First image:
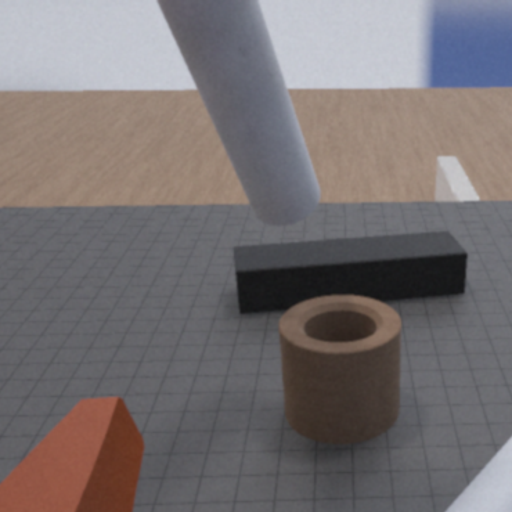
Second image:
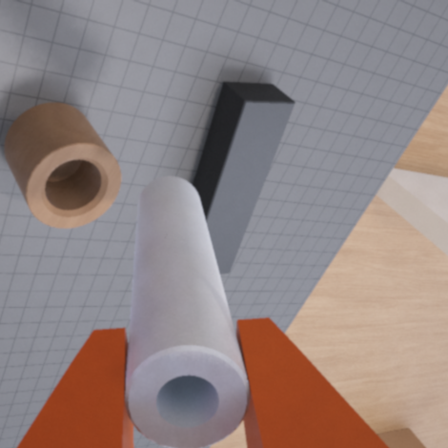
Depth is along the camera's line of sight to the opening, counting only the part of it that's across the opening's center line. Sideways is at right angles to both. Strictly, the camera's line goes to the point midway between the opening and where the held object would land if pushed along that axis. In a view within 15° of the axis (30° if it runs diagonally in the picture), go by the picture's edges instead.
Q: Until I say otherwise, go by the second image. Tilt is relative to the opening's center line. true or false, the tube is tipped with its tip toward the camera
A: false

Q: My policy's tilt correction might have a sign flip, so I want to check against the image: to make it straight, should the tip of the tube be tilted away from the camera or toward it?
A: The tip should be tilted toward the camera.

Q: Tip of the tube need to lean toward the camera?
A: Yes

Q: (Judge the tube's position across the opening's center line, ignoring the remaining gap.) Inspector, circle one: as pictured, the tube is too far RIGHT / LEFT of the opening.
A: Right

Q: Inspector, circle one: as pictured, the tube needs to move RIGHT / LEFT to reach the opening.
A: Left

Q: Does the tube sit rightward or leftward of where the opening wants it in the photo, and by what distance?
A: Rightward, 25.4 mm

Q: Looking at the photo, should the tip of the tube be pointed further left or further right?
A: It should be pointed further left.
